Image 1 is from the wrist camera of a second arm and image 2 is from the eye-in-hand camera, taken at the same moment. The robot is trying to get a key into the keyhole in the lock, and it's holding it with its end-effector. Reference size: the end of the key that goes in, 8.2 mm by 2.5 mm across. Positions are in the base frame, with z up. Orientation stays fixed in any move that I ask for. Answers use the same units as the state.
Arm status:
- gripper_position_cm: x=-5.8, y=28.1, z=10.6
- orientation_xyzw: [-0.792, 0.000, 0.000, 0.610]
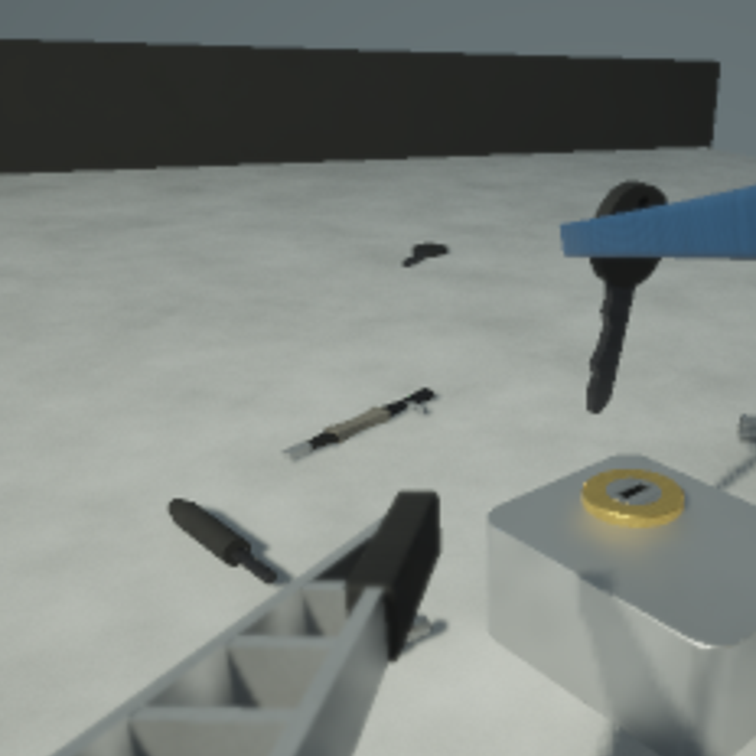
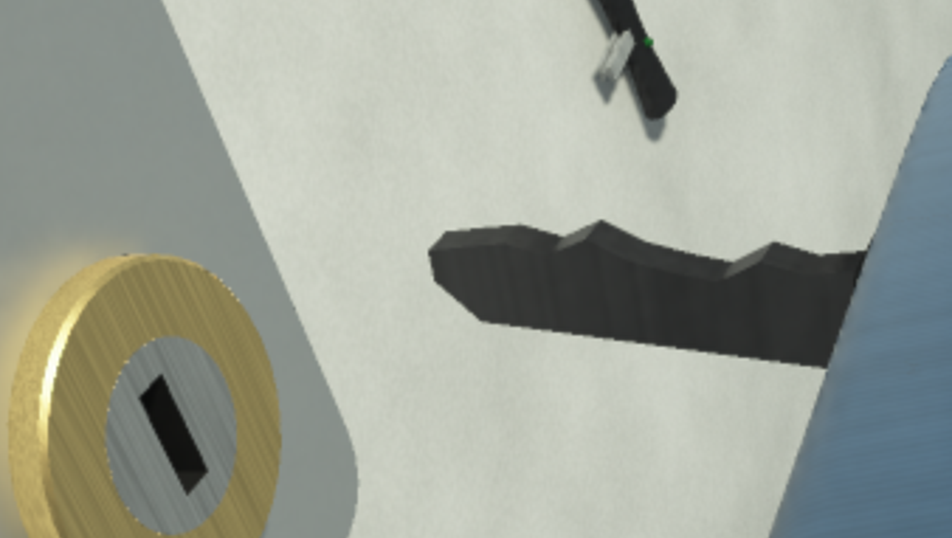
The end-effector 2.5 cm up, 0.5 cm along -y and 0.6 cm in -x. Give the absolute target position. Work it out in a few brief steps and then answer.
Now at x=-5.8, y=28.1, z=10.6
Move by x=-0.6, y=-0.5, z=2.5
x: -5.8 - 0.6 = -6.4
y: 28.1 - 0.5 = 27.6
z: 10.6 + 2.5 = 13.1
So: x=-6.4, y=27.6, z=13.1
